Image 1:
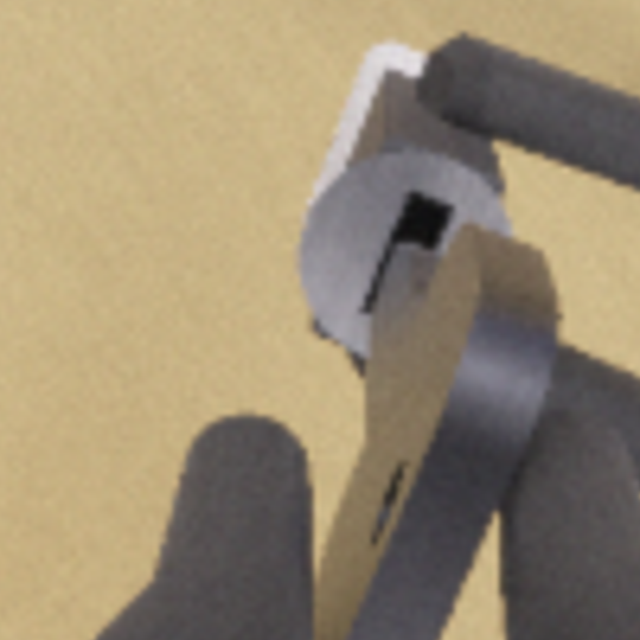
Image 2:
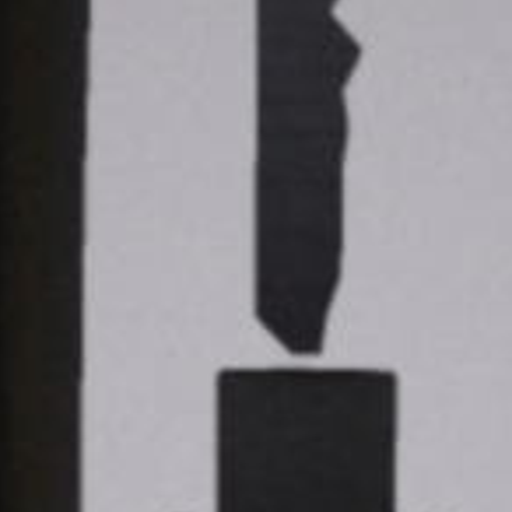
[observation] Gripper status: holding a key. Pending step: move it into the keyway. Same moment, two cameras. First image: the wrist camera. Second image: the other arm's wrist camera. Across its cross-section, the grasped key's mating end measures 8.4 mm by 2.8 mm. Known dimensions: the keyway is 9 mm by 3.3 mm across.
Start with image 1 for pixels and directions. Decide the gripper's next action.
It's lined up and straight, so guide it straight in.
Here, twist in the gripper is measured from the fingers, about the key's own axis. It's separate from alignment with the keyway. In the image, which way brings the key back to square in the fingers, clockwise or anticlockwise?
anticlockwise
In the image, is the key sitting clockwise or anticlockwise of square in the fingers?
clockwise
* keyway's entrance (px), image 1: (407, 259)
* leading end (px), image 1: (410, 266)
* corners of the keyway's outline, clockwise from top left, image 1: (409, 188), (456, 206), (405, 329), (359, 312)
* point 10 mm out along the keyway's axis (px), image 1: (409, 298)
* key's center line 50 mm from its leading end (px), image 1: (429, 543)
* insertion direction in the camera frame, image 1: [0.00, -0.32, 0.95]
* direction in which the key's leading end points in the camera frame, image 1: [0.00, -0.32, 0.95]
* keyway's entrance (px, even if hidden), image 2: (306, 371)
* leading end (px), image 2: (306, 354)
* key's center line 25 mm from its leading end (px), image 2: (310, 35)
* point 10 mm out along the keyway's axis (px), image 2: (307, 246)
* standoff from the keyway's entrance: 1.3 mm
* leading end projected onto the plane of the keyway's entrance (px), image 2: (305, 371)
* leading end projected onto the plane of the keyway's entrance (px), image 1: (410, 261)
